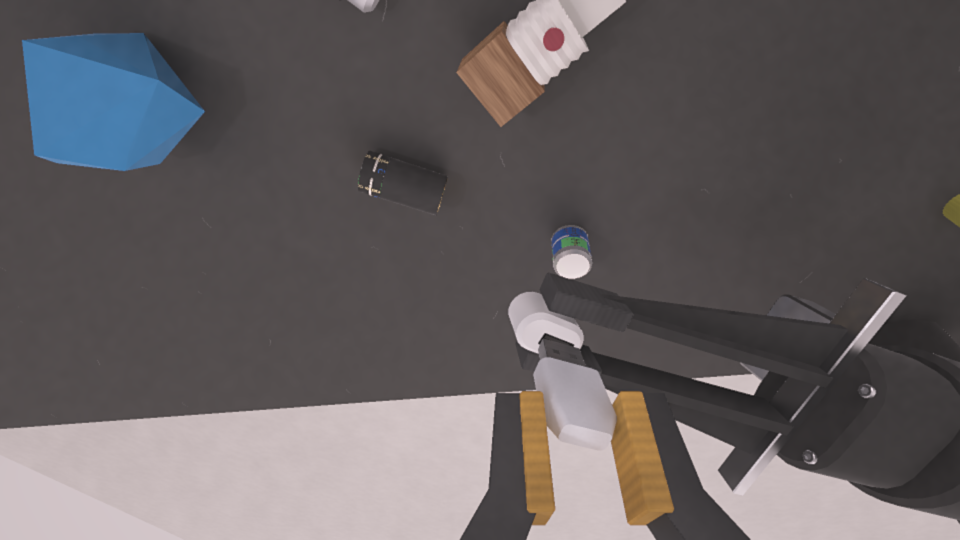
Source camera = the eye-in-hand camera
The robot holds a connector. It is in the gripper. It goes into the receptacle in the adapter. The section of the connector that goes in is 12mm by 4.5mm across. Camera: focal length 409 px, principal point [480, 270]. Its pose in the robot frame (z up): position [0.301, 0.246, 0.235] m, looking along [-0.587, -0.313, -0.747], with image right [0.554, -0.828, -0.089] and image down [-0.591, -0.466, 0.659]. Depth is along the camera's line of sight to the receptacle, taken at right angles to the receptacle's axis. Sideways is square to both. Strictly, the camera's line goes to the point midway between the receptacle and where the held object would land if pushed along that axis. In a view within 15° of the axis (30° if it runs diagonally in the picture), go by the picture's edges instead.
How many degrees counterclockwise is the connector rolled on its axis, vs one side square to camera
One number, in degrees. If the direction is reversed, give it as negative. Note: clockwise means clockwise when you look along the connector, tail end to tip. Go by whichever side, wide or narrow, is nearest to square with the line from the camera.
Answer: -36

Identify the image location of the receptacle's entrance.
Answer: [556, 344]

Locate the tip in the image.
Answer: [558, 348]

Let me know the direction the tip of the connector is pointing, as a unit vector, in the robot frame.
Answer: [-0.30, -0.10, -0.95]

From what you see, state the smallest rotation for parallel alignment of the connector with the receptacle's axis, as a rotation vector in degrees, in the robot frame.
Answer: [5, 3, -2]

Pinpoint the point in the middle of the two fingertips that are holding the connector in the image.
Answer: [575, 403]

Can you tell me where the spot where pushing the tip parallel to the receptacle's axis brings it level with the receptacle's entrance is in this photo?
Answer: [547, 325]

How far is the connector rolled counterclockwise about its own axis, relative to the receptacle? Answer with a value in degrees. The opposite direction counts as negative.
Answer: 10

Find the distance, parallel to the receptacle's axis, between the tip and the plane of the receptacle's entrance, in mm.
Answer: 13.4 mm

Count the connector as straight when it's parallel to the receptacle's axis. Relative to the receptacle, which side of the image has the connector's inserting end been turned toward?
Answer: Right

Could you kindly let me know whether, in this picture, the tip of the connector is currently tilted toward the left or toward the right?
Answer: The tip is tilted toward the right.

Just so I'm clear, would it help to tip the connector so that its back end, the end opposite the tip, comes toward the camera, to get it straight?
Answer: No

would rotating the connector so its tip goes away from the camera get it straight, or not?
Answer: no

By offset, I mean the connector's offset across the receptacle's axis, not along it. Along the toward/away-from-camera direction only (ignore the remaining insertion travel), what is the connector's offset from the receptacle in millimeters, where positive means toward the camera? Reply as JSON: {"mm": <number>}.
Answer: {"mm": 8.7}

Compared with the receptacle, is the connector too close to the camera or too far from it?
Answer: Too close

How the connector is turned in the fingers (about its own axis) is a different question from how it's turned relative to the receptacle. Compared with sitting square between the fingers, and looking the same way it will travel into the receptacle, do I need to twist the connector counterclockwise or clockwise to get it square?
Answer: counterclockwise

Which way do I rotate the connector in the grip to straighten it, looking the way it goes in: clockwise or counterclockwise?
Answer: counterclockwise
